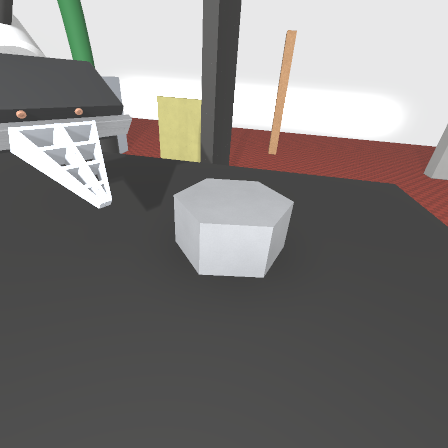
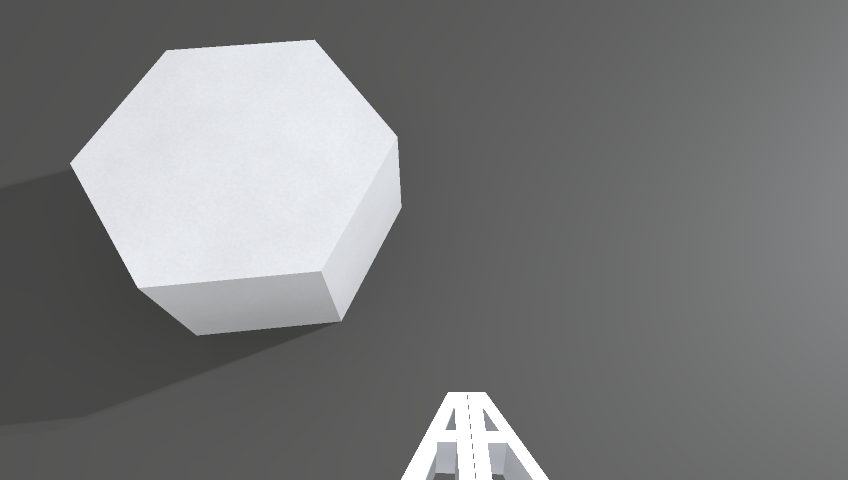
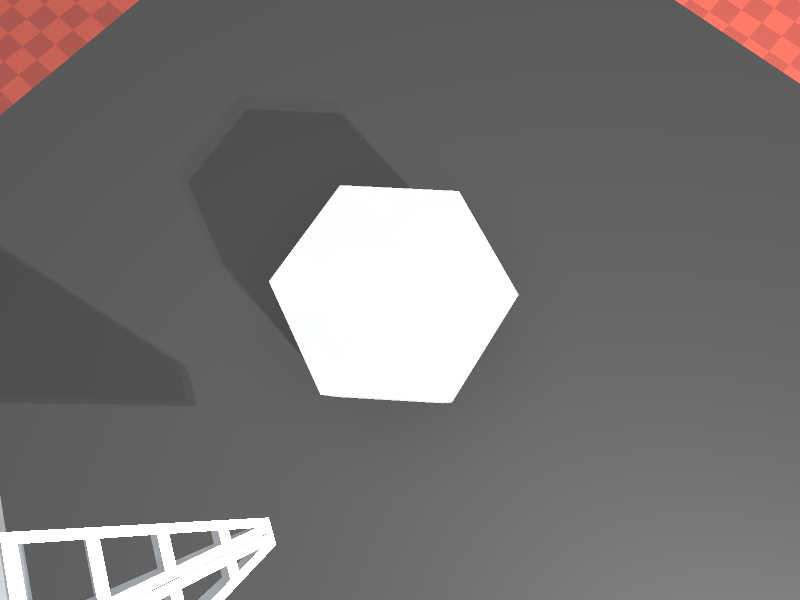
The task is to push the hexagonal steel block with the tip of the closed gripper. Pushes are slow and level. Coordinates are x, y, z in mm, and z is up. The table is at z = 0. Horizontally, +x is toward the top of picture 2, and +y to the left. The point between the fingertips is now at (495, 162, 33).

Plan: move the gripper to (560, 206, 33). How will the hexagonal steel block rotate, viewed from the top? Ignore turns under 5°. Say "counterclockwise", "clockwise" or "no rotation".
counterclockwise

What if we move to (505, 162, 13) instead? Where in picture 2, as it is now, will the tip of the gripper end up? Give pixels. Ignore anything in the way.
(459, 378)

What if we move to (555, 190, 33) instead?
(351, 171)

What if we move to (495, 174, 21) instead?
(412, 411)
